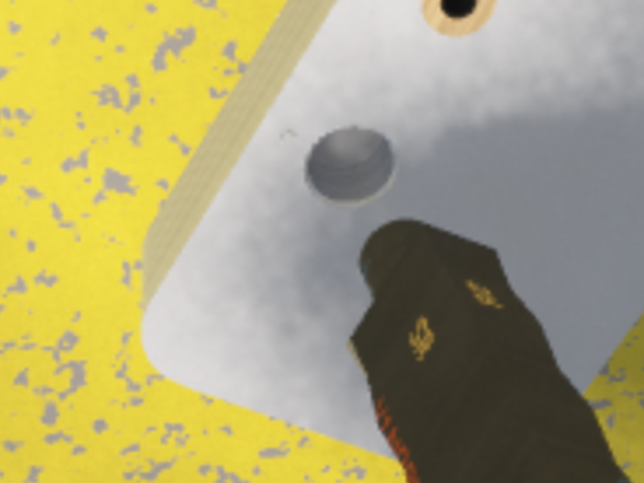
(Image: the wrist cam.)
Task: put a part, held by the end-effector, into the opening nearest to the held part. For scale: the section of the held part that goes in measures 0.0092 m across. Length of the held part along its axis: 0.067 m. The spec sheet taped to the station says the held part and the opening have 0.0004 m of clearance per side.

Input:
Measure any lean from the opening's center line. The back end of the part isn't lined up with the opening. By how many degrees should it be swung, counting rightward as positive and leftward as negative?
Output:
-7°

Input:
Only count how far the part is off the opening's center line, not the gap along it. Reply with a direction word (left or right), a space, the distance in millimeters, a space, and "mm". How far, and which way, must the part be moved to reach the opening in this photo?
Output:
left 2.6 mm

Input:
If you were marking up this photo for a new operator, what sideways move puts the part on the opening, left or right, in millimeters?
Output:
Left, 2.6 mm

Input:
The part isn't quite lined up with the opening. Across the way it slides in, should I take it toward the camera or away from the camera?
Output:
toward

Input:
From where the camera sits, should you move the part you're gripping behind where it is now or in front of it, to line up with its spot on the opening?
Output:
In front

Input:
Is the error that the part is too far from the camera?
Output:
Yes
